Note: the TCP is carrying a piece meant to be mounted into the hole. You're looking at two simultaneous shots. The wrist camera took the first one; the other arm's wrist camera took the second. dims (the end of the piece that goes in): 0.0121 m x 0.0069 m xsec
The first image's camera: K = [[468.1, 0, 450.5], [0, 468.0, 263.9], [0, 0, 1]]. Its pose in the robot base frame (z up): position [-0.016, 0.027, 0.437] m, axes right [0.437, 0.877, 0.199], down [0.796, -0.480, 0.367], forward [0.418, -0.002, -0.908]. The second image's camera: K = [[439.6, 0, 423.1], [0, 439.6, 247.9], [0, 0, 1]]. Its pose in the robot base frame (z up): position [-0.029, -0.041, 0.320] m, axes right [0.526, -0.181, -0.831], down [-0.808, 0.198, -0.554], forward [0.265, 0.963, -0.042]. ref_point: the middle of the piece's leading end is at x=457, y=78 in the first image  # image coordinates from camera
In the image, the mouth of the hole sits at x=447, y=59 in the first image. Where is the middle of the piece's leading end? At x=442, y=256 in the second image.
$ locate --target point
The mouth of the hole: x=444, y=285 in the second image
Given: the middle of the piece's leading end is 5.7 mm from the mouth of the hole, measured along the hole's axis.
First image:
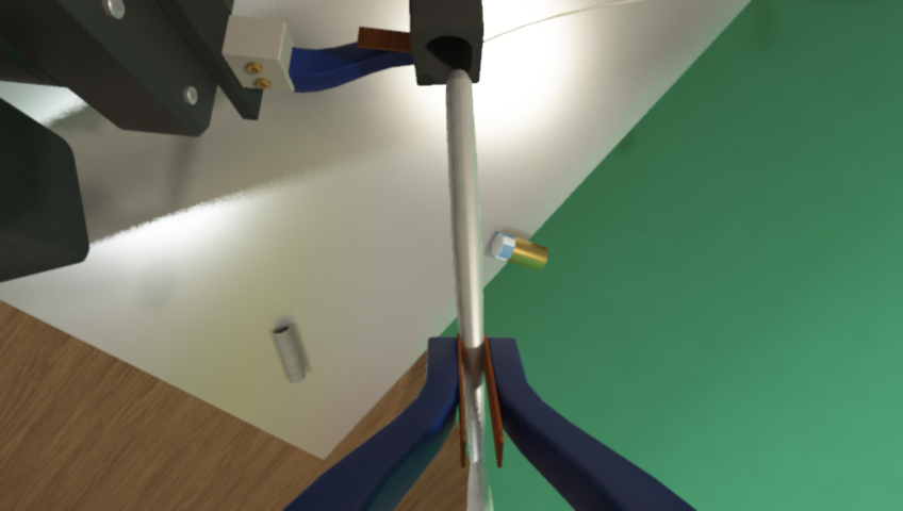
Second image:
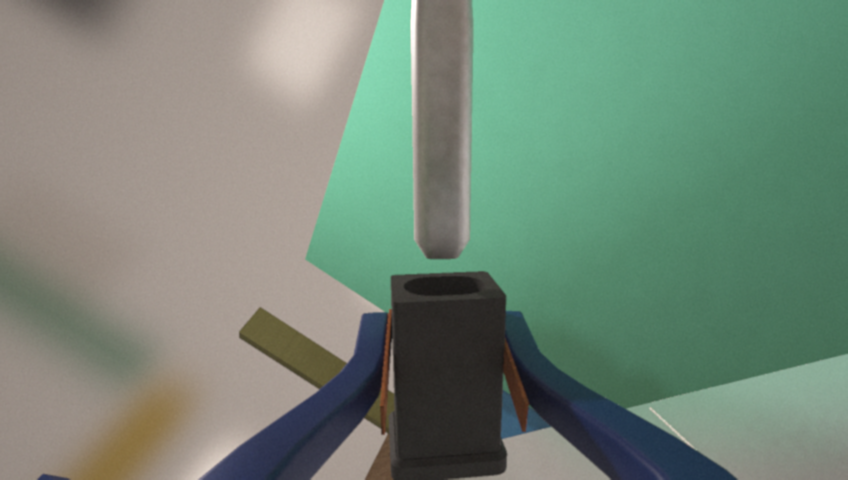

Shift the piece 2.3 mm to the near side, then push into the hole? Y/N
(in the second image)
Yes. It's already straight, so go ahead.

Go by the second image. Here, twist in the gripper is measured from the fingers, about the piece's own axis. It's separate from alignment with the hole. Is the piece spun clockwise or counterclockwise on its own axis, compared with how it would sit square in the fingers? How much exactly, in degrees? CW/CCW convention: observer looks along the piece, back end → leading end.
0°
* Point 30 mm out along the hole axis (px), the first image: x=452, y=168
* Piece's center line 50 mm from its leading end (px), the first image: x=467, y=270
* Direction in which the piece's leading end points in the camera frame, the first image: [-0.04, -0.98, 0.21]
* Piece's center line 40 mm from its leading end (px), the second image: x=442, y=60
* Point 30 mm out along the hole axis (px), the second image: x=444, y=142
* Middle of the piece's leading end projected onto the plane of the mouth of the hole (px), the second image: x=442, y=281
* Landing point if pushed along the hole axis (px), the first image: x=456, y=58
